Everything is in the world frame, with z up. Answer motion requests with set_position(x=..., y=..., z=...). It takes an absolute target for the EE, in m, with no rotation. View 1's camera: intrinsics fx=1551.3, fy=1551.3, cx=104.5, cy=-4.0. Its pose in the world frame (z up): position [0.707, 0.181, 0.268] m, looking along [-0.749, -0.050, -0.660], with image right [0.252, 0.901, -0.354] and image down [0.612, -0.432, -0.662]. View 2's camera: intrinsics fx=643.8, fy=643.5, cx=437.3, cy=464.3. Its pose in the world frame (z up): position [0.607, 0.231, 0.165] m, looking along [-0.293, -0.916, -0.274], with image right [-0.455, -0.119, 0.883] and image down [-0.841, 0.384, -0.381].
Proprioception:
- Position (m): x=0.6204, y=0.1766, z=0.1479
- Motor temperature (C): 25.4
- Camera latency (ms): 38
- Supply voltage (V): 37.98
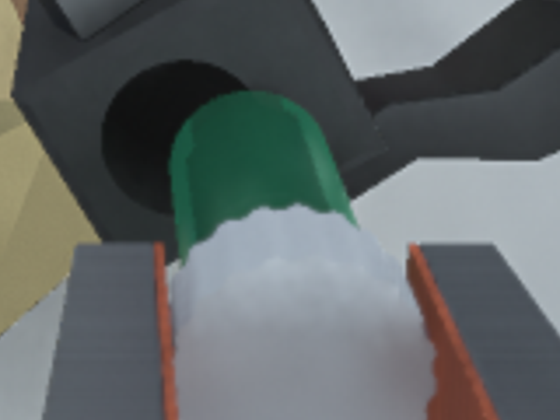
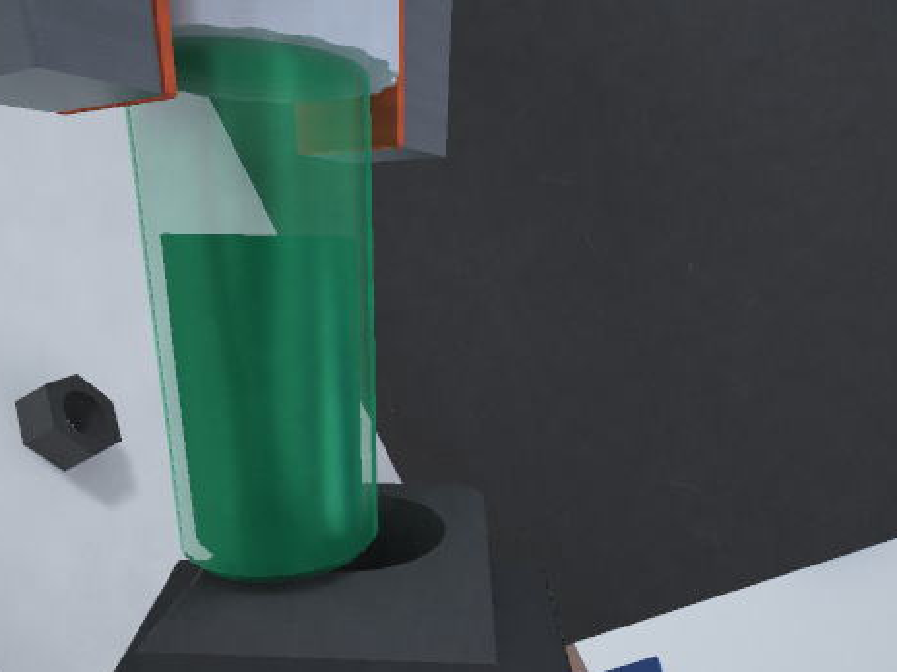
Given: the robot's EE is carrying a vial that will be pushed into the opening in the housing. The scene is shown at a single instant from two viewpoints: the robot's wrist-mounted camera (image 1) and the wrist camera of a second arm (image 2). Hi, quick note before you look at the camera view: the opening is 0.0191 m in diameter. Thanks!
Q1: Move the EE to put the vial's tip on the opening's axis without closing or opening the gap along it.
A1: set_position(x=0.6175, y=0.1710, z=0.1526)
